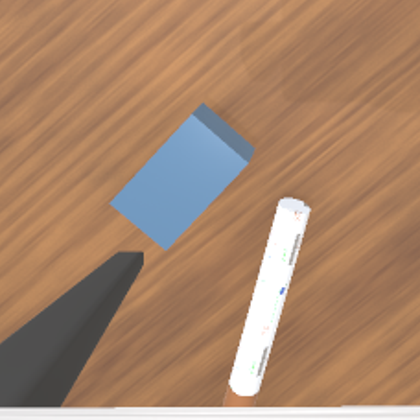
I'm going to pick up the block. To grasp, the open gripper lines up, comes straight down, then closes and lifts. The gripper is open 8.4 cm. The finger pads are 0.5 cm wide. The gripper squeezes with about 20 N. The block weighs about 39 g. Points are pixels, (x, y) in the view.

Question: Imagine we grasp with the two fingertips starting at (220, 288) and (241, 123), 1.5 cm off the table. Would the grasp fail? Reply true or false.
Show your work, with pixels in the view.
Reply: Way in: clear.
The fingers overlap it by 0.7 cm from their tips.
They meet a corner or a slope.
That's too steep for friction to hold.
Answer: true
